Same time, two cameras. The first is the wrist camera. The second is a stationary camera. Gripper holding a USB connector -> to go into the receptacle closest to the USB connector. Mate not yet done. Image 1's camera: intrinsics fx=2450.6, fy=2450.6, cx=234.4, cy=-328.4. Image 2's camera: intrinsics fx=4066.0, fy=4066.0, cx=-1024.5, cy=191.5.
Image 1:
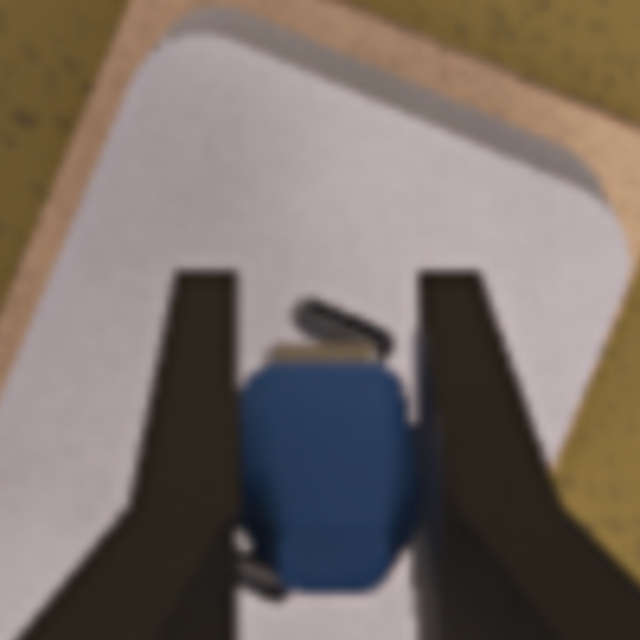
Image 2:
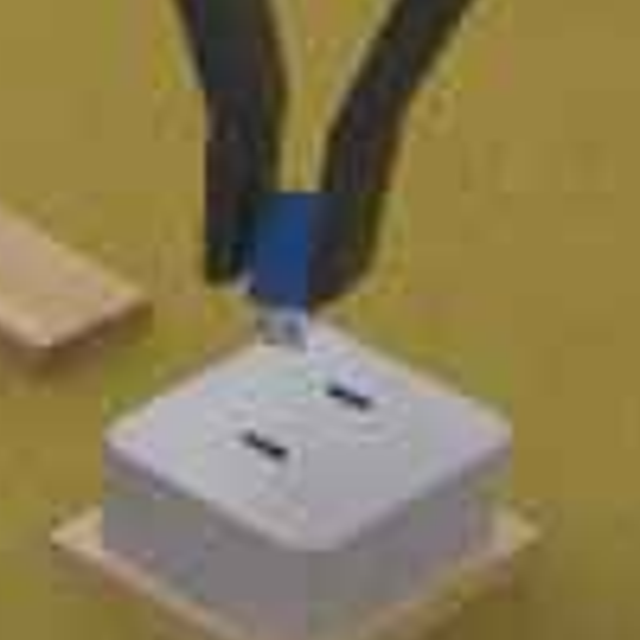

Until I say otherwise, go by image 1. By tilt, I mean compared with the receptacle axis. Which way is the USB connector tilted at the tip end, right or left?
Left
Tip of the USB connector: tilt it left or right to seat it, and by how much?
Right by 3.6°
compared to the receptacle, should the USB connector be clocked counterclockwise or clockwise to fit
clockwise
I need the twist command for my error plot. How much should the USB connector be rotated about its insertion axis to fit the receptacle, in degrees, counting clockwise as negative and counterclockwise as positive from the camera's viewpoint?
-22.0°
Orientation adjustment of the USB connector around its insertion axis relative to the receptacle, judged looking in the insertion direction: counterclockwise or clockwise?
clockwise
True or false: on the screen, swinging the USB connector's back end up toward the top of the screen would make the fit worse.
False
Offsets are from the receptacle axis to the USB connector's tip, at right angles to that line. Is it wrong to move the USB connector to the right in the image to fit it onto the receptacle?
No
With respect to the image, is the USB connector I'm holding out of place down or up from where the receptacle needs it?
up
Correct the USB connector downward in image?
Yes
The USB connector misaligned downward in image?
No
